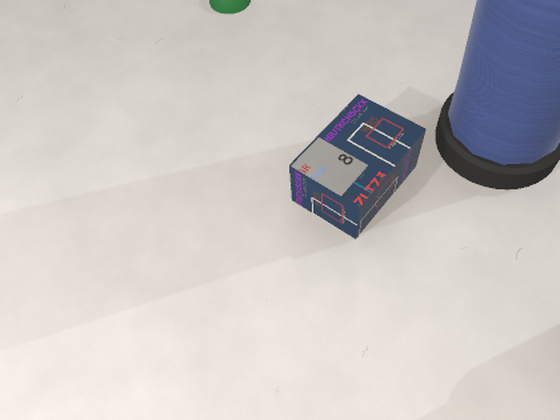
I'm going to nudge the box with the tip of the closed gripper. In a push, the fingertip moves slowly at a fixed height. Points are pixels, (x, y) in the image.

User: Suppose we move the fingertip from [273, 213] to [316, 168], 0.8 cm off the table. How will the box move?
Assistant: It slides, and turns clockwise by about 25° (seen from above).
